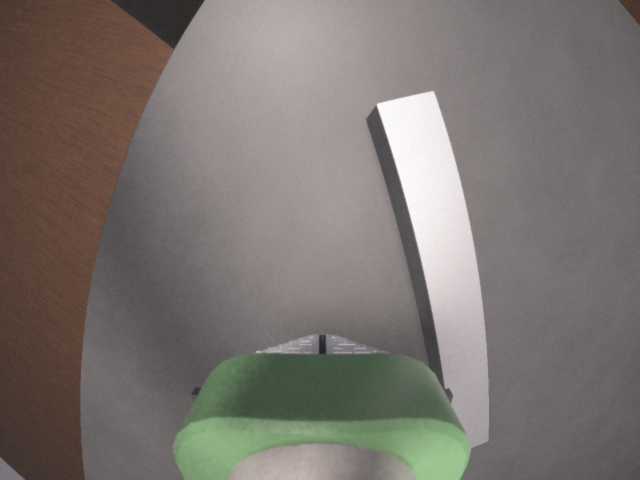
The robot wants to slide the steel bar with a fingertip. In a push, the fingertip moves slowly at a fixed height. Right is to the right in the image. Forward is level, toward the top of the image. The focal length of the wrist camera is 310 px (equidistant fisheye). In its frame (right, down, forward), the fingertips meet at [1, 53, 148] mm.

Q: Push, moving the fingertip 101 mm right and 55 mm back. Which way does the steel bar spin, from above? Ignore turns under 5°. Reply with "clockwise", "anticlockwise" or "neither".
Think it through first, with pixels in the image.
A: The push goes from [322, 346] to [481, 408].
In the image, it goes mostly right.
The center of mass is at [447, 307]. Projected to the push's height, it's at [442, 301].
The push's line passes below the center of mass.
Pushing right, below the center of mass, turns it counterclockwise.
Answer: anticlockwise
